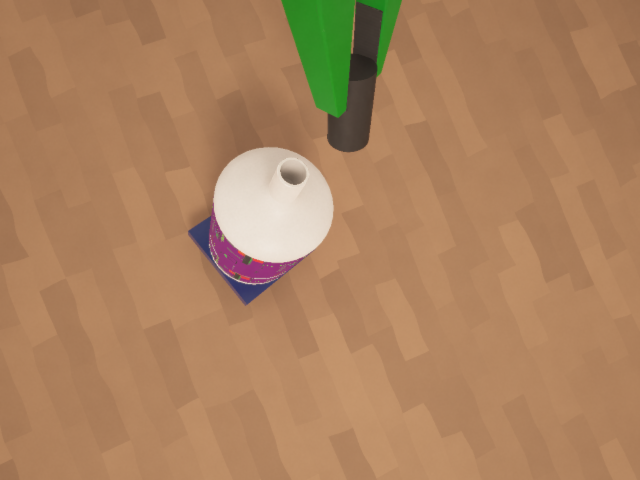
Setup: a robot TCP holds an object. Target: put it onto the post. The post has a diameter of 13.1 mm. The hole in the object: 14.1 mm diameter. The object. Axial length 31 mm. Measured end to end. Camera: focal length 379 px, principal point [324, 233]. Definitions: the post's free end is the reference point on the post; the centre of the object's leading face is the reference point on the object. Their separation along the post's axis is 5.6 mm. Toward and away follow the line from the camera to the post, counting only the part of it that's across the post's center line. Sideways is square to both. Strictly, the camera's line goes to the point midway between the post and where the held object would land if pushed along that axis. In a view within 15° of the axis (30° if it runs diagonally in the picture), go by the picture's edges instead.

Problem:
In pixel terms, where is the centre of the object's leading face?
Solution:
[348, 138]
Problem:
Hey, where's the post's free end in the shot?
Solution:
[293, 172]
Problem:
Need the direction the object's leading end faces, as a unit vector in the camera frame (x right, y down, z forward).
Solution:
[0.00, 0.59, 0.81]
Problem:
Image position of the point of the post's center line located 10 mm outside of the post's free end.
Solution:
[299, 161]
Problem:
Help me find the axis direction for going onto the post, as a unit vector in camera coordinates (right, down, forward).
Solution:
[-0.31, 0.27, 0.91]
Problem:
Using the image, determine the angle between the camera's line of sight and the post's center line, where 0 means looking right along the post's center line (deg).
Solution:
28 degrees
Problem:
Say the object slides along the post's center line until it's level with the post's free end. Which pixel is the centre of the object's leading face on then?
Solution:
[343, 145]
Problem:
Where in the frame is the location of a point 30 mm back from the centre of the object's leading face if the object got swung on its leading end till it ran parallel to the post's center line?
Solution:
[380, 94]
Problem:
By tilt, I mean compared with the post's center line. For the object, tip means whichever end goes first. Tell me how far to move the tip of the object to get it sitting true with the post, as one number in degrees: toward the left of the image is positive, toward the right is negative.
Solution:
25°
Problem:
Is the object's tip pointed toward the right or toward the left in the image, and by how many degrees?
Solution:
Toward the right, 25°
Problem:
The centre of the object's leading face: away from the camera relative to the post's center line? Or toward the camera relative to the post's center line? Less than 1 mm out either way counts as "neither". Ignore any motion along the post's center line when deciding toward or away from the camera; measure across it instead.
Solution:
Away
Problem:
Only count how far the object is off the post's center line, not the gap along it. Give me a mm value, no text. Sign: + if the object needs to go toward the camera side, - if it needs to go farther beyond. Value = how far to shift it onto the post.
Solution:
24.1
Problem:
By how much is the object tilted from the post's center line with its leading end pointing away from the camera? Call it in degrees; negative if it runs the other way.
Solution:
-10
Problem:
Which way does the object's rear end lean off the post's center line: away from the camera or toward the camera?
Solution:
Away
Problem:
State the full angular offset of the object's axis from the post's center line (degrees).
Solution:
26 degrees
